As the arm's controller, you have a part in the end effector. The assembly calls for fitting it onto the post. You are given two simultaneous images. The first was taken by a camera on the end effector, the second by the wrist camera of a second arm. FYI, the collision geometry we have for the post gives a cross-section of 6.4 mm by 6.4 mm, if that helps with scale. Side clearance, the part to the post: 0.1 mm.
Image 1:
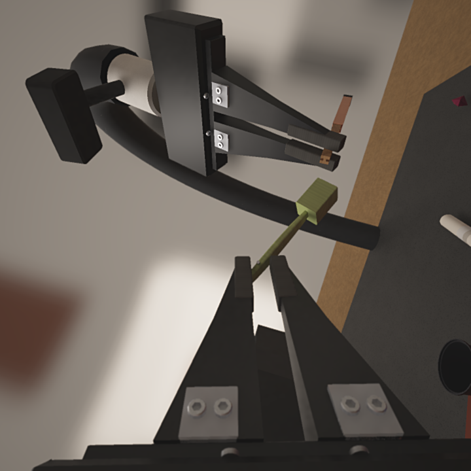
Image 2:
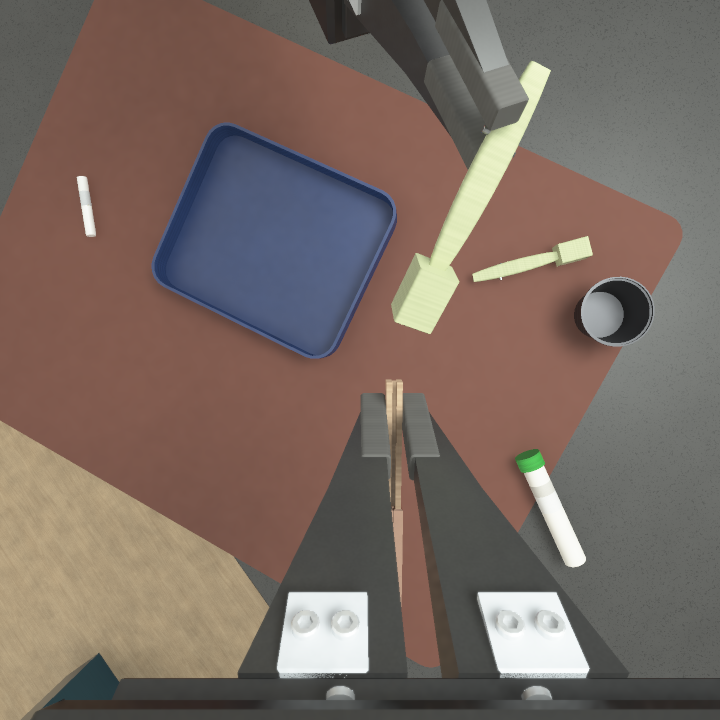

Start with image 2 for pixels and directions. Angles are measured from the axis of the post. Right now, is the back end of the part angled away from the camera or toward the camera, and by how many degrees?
Toward the camera, 21 degrees

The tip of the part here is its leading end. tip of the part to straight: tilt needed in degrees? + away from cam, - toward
-21°
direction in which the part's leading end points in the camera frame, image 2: [-0.37, 0.78, 0.50]
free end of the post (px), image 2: (394, 380)
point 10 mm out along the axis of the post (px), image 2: (394, 356)
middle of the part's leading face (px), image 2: (410, 319)

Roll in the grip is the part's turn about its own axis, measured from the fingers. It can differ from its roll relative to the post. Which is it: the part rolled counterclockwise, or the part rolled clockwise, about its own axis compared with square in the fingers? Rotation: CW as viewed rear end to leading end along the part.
counterclockwise

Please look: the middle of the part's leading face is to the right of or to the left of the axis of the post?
right

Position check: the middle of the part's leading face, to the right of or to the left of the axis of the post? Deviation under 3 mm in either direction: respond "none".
right
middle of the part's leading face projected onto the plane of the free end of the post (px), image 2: (409, 376)
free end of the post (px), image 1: (324, 159)
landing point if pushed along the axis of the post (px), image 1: (333, 170)
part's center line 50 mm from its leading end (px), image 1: (282, 241)

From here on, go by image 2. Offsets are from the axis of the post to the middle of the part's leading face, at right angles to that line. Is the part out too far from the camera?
Yes

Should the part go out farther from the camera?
No
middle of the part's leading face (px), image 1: (327, 188)
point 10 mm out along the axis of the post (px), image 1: (322, 167)
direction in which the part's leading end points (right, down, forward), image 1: [0.66, -0.73, 0.18]
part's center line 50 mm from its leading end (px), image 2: (470, 201)

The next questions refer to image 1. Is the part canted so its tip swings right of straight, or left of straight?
Right

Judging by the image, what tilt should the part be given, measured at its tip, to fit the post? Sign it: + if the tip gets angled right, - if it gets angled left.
-20°
